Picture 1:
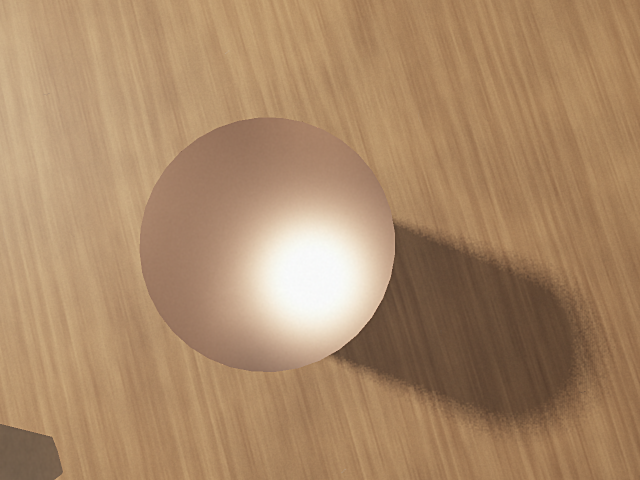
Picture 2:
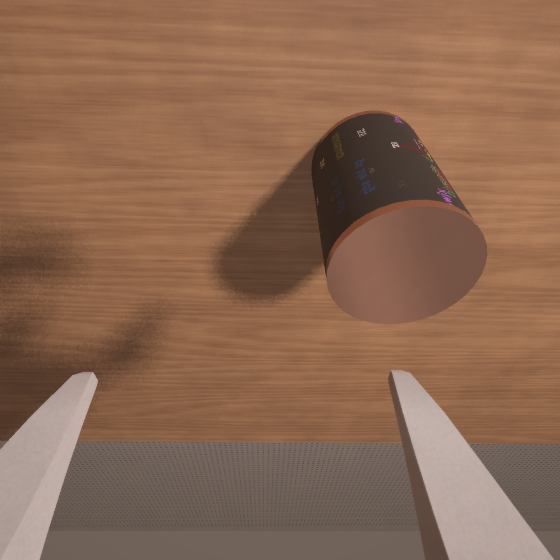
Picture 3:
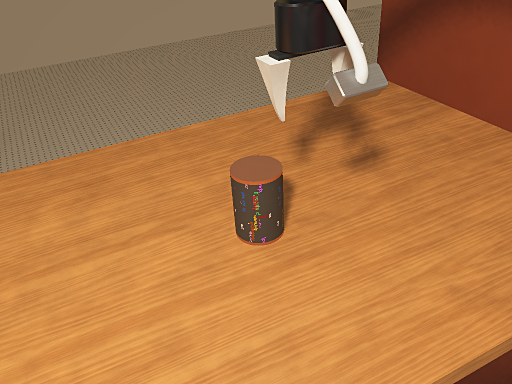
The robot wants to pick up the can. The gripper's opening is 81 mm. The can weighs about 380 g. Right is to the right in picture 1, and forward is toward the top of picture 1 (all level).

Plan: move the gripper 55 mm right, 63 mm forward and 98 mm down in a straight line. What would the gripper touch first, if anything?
The can
